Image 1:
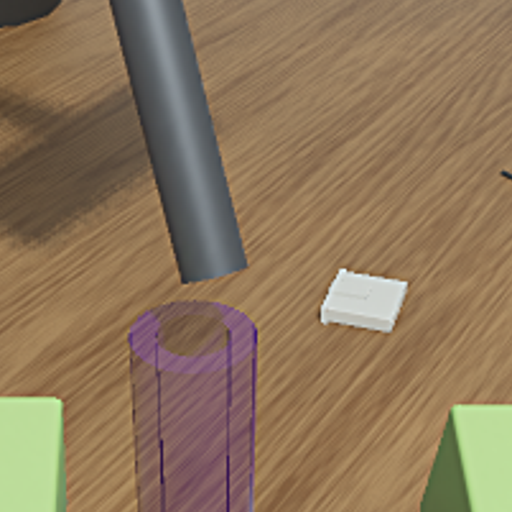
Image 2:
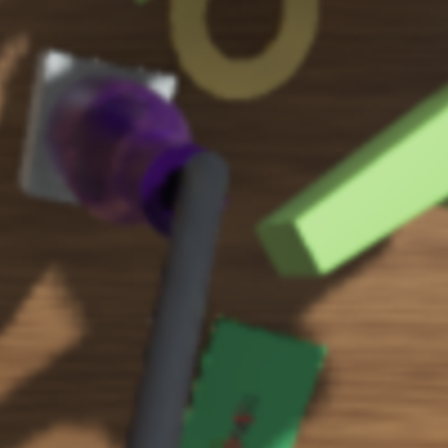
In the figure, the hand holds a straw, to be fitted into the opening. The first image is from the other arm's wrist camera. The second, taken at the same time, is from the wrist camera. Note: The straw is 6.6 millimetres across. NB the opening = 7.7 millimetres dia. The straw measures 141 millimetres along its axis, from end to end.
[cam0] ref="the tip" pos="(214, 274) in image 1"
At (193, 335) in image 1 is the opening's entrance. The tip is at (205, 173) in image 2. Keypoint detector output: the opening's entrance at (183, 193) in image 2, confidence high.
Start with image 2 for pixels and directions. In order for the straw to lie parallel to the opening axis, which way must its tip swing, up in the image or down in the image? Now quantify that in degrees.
Down, 25°
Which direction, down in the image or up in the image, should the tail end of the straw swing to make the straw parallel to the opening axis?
Up
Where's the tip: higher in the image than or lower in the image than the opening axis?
Higher
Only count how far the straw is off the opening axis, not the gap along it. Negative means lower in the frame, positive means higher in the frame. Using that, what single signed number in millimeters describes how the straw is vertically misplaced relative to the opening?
+3.5 mm
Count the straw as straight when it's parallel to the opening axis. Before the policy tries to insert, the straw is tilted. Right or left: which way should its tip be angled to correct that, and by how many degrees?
Left, 14 degrees
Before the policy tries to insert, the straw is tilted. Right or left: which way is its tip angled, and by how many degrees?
Right, 14 degrees
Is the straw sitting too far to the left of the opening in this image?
No
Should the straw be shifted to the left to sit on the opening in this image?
Yes
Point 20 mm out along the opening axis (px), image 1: (190, 156)
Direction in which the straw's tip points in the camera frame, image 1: [0.24, 0.95, 0.20]
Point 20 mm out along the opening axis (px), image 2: (207, 209)
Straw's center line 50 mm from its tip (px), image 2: (160, 399)
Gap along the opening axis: 9.1 mm
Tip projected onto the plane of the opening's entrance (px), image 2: (194, 167)
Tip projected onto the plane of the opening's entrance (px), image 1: (214, 352)
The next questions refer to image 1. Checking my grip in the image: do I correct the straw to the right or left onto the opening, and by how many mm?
Left, 2.2 mm
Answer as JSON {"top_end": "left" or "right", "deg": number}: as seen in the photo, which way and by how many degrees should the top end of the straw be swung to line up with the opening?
{"top_end": "right", "deg": 14}
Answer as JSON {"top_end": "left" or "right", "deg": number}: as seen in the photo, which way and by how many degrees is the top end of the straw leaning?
{"top_end": "left", "deg": 14}
